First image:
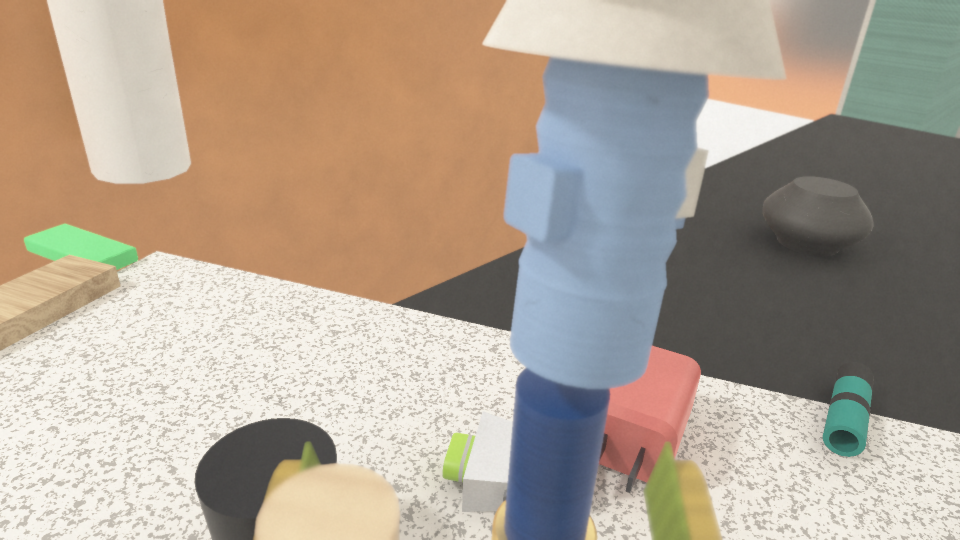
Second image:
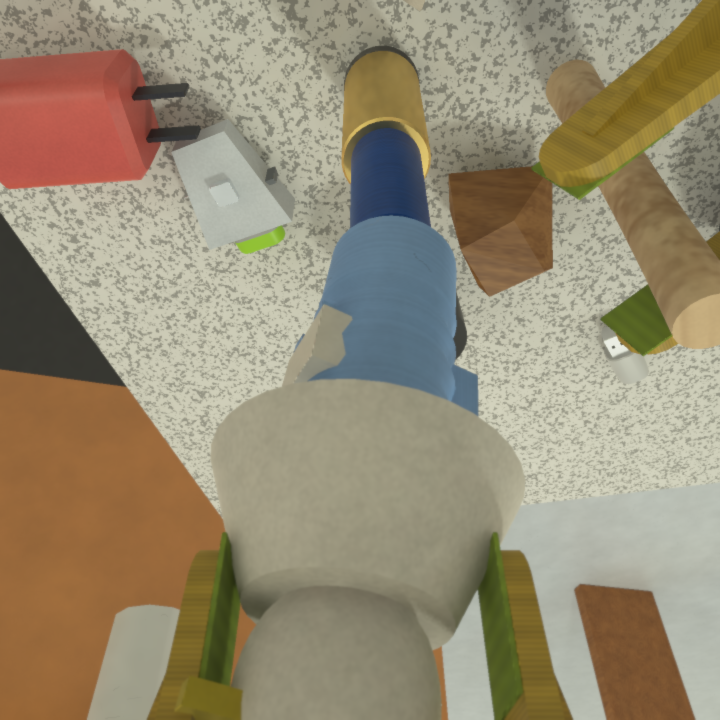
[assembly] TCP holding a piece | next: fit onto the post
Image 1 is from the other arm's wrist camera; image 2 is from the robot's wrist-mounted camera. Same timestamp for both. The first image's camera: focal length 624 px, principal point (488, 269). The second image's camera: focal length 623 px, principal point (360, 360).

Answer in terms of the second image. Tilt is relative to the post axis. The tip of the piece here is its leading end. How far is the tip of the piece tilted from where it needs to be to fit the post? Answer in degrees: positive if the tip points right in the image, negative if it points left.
+7°
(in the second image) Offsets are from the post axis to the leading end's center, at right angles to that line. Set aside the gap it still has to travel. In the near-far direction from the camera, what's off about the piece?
It's too near the camera.
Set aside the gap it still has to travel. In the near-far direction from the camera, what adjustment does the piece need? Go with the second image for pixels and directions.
Move it farther from the camera.
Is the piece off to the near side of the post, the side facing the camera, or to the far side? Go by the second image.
near
